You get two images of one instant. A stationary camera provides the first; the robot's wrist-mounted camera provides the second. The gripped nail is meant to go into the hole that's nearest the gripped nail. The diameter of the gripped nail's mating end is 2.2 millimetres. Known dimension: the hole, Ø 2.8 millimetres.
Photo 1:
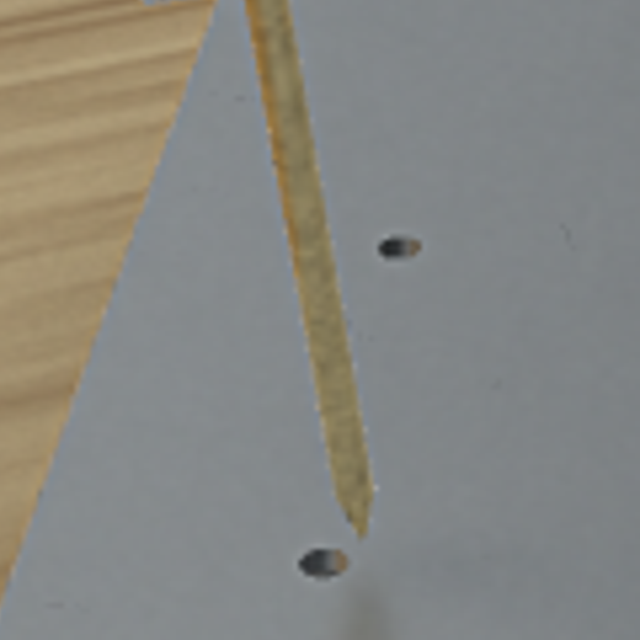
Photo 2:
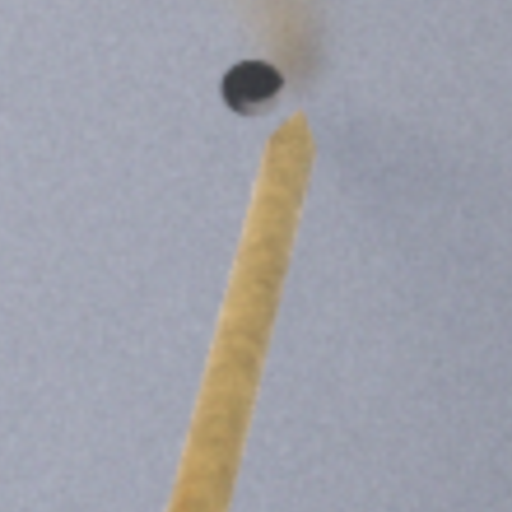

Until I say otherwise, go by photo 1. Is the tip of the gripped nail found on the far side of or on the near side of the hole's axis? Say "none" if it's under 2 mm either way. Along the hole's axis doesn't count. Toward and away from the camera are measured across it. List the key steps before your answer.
Photo 1: tip at (362, 538), hole at (324, 563)
Photo 2: tip at (300, 112), hole at (252, 88)
Let g be the gap along the axis, d the offset away from photo 1's camera, and s the offset to the right in photo 1
s ≈ 2.2 mm
In photo 1 it looks 1.2 mm out along the axis: 0.81 g + 0.59 d = 1.2
In photo 2 it looks 0.9 mm out along the axis: 0.44 g - 0.85 d + 0.29 s = 0.9
Solving: g = 1.2 mm, d = 0.3 mm
=> none
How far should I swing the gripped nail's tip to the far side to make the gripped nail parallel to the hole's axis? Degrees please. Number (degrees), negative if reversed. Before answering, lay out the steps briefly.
Tip at (362, 538)
30 mm back along its center line: (282, 90)
If it were straight, that would be at (331, 63)
The difference has a component of 20.5 px to the near side
At about 9.33 px/mm, that's 20.5 / 9.33 = 2.2 mm
Its rear end leans asin(2.2 / 30) = 4° that way, so its tip points to the far side
=> -4
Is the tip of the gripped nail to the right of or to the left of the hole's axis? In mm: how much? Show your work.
Tip at (362, 538), hole at (324, 563)
Gap along the axis ≈ 1.3 mm
Pushed straight in, it lands at (363, 556)
Its miss has a component of 39.6 px right
Scale that way ≈ 18.03 px/mm
Offset = 39.6 / 18.03 = 2.2 mm
=> 2.2 mm right
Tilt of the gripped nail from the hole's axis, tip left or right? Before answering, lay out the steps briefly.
Tip at (362, 538)
30 mm back along its center line: (282, 90)
If it were straight, that would be at (331, 63)
The difference has a component of 50.0 px left
At about 19.7 px/mm, that's 50.0 / 19.7 = 2.5 mm
Its rear end leans asin(2.5 / 30) = 5° that way, so its tip points right
=> Right
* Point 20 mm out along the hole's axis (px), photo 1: (302, 256)
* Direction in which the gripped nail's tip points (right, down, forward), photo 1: [0.07, 0.79, 0.60]
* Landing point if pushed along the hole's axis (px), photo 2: (301, 99)
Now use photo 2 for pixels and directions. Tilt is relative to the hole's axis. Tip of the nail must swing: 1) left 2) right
1
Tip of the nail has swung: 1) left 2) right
2
